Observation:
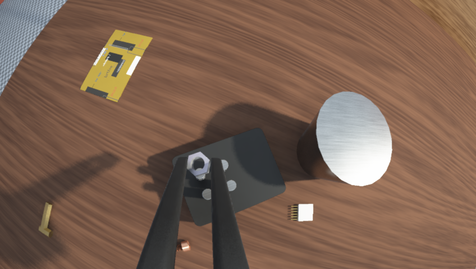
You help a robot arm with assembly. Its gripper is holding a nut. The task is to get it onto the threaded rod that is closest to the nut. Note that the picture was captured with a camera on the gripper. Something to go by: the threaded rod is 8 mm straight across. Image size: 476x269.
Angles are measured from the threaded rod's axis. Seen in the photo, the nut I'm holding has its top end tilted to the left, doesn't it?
Yes

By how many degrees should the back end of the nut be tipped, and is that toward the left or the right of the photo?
11°, toward the right.

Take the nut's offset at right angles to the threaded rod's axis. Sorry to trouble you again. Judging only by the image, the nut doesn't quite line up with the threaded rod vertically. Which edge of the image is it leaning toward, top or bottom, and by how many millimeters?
Top, 3 mm
